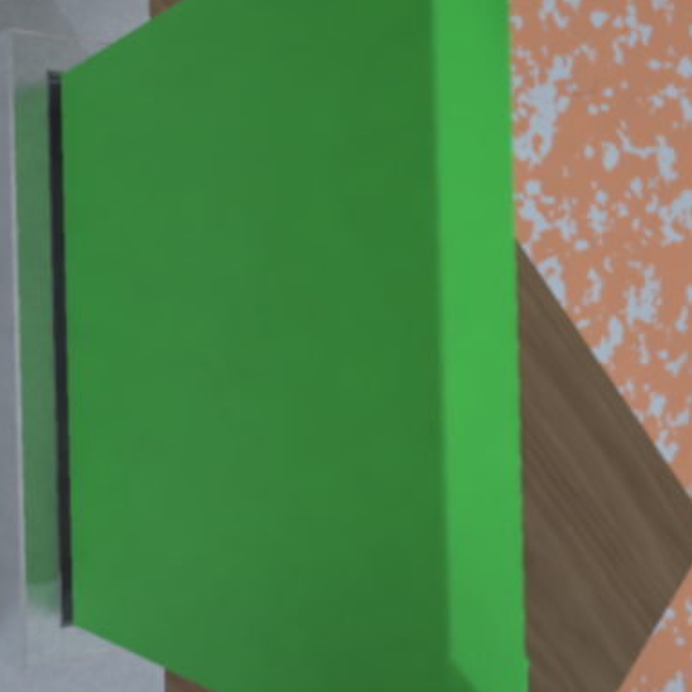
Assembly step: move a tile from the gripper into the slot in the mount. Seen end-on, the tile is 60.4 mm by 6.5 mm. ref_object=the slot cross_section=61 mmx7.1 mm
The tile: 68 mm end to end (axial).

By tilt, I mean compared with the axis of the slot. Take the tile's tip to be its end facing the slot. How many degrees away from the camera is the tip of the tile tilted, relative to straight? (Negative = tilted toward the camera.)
2°

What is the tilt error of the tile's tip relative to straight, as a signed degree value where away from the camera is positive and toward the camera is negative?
+2°

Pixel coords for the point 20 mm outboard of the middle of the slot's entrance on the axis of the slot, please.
(167, 348)

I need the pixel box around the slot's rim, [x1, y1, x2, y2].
[50, 74, 123, 623]

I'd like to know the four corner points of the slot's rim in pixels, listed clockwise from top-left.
(50, 74), (111, 82), (123, 613), (63, 623)

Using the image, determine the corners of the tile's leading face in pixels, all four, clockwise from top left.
(60, 75), (117, 82), (129, 615), (72, 624)

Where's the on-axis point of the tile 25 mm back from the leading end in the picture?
(193, 343)

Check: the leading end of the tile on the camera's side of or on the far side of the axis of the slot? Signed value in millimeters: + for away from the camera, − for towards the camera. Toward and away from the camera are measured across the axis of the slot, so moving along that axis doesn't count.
0

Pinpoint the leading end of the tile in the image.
(95, 349)

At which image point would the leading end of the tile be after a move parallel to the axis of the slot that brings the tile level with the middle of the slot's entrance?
(88, 349)

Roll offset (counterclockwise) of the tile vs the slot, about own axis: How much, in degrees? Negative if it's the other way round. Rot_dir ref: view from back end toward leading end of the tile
-1

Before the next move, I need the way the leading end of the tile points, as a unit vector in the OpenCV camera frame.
[-0.59, 0.02, 0.81]

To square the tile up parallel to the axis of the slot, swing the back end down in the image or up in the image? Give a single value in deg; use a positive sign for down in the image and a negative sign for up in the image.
+1

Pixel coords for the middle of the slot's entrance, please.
(87, 349)
